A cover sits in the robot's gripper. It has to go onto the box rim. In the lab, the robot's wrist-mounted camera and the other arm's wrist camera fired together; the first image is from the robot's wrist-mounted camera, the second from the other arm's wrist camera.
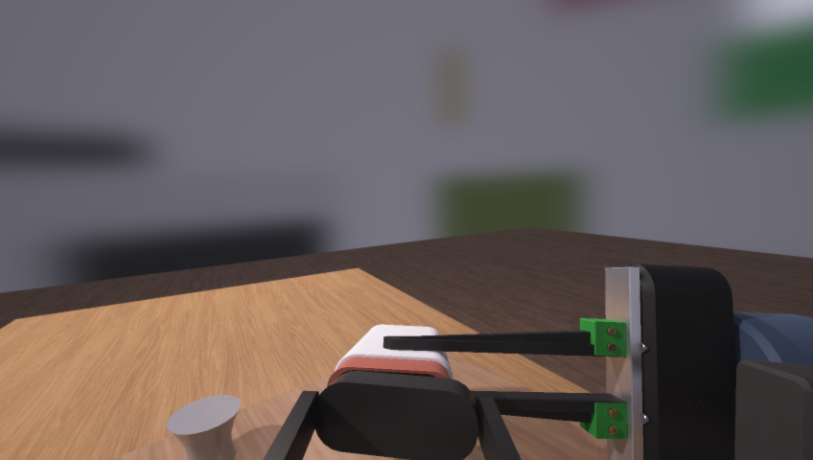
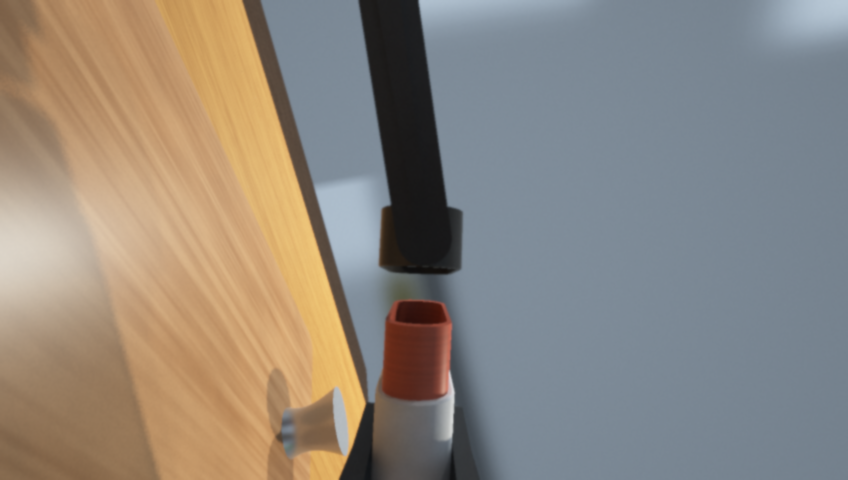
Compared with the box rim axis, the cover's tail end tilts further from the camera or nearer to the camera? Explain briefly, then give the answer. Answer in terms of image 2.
If it were straight, the cover would be seen about 86° from end-on
It's seen about 92° from end-on
Its tail end leans 92 - 86 = 6° further from the camera, so its leading end points nearer to the camera
=> Further
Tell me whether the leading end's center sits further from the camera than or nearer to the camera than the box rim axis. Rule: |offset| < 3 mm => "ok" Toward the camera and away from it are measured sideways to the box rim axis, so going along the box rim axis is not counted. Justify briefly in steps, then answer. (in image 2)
Image 2: leading end at (420, 271), box rim at (419, 310)
Image 1: leading end at (401, 405), box rim at (389, 393)
Let g be the gap along the axis, d the offset away from image 2's camera, and s the offset to the right in image 2
s ≈ -0.3 mm
In image 2 it looks 12.0 mm out along the axis: 0.99 g + 0.16 d = 12.0
In image 1 it looks 5.4 mm across the axis (right is positive): -0.97 d - 0.24 s = 5.4
Solving: g = 13.0 mm, d = -5.5 mm
=> Nearer
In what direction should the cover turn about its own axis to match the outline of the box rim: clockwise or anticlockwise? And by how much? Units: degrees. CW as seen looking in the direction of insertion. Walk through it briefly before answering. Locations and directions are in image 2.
Across its leading end, its midline runs from (384, 269) to (455, 272)
Matched to the box rim, that would run from (384, 269) to (455, 272)
So it's rolled about 0°
=> 0°
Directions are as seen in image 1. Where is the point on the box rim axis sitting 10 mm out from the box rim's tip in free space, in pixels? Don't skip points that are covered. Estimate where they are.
(387, 401)
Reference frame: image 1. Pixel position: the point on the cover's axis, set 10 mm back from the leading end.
(396, 415)
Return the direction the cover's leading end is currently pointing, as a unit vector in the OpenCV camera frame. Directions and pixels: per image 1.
[0.13, 0.11, 0.99]
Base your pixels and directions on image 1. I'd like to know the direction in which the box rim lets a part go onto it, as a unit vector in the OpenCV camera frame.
[0.02, 0.11, 0.99]
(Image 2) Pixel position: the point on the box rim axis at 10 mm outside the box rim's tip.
(420, 279)
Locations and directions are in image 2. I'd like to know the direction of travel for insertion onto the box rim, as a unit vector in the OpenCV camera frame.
[-0.05, 1.00, -0.01]
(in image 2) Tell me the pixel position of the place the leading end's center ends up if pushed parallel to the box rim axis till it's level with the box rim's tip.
(418, 313)
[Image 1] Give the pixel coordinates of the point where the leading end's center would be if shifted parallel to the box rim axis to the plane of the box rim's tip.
(403, 394)
